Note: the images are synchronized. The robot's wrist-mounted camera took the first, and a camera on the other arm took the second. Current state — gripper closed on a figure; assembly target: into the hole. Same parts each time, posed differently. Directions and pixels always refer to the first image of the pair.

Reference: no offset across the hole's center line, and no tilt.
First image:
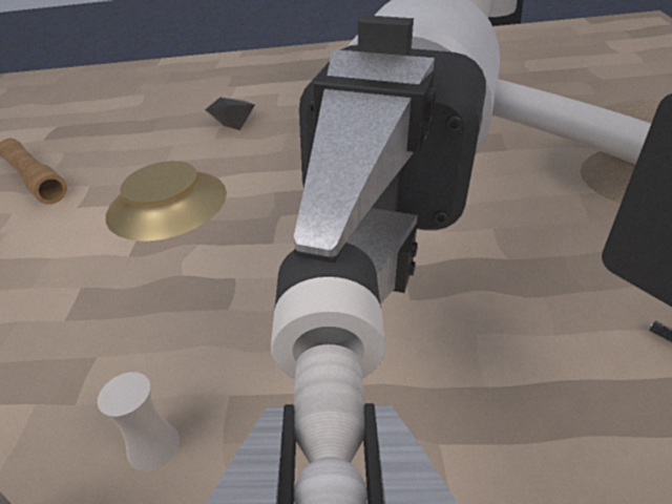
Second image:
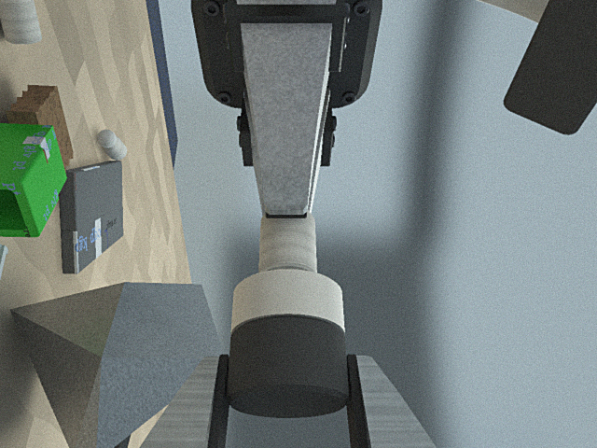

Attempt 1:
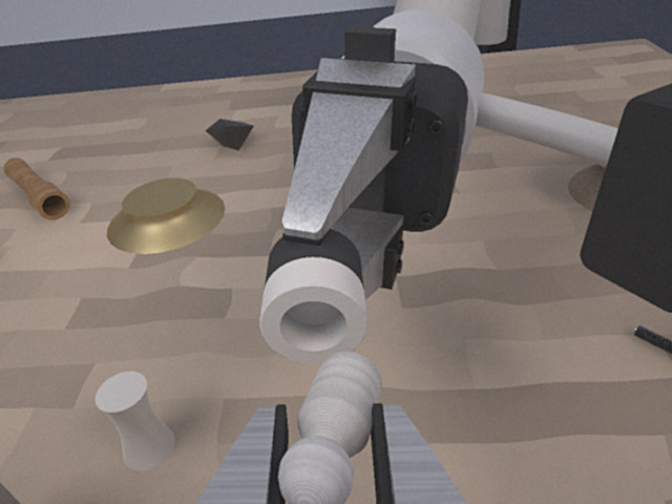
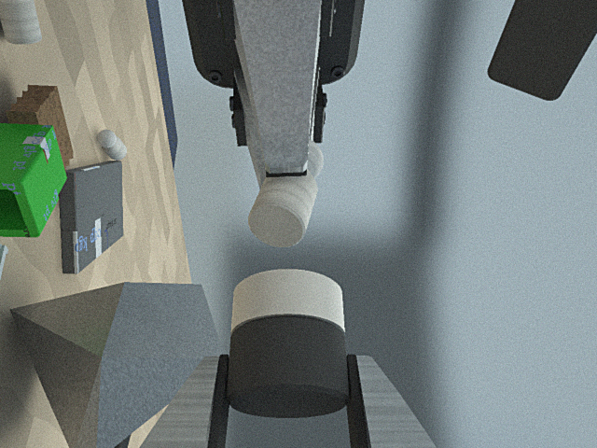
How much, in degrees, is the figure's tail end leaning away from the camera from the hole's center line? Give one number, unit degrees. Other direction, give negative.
-14
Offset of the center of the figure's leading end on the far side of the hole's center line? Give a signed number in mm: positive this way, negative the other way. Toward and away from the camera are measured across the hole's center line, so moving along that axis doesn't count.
2.8
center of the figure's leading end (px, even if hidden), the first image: (350, 378)
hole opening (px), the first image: (313, 326)
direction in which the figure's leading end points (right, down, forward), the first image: [0.24, -0.35, 0.90]

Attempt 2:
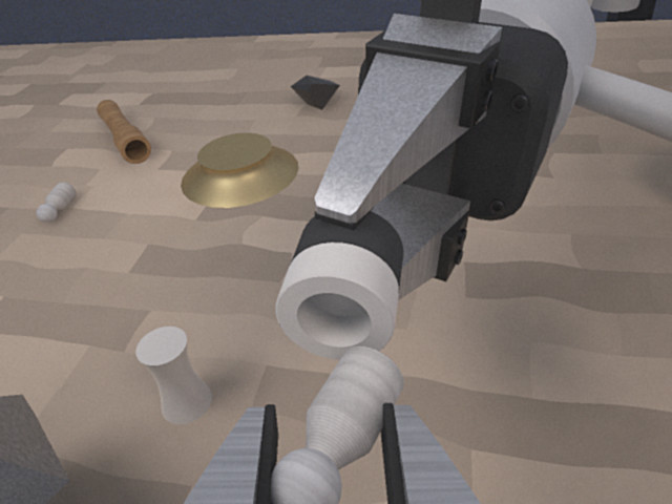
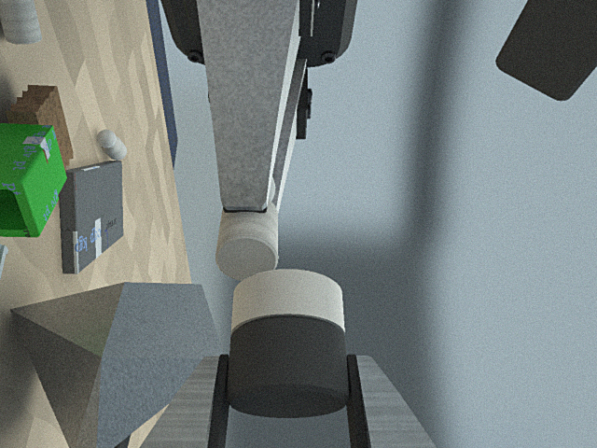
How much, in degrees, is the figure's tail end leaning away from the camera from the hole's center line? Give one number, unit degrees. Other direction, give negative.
3
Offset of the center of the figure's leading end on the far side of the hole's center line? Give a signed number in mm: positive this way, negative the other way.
7.8
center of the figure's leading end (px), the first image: (373, 369)
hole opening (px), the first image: (333, 321)
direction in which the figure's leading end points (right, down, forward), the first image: [0.48, -0.56, 0.67]

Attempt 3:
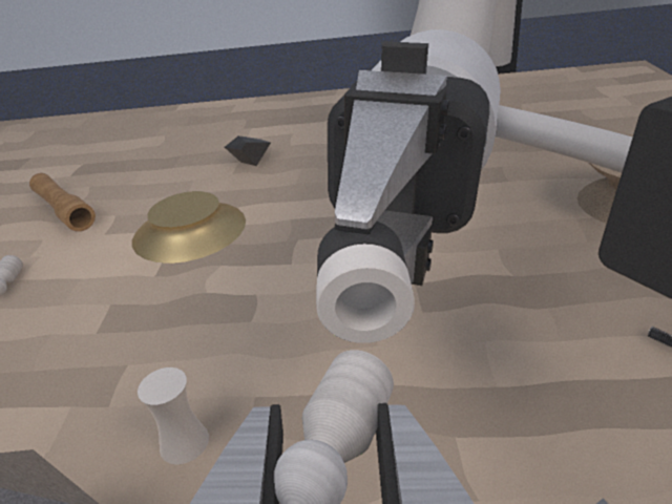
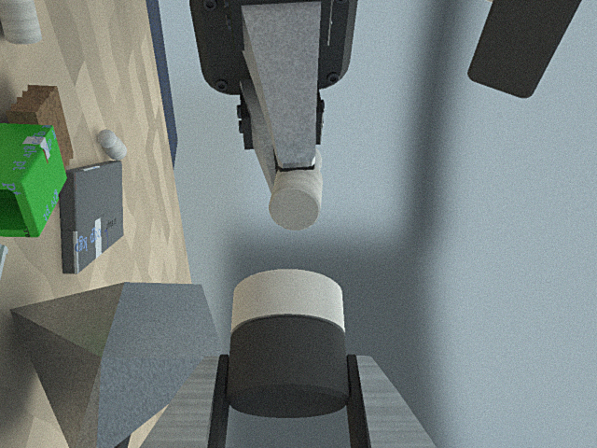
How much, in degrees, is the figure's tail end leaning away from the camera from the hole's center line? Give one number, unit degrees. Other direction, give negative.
-8
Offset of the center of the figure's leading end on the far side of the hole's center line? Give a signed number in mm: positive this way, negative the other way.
-1.9
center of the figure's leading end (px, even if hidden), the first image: (362, 376)
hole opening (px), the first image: (365, 307)
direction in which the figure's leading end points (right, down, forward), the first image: [0.37, -0.41, 0.83]
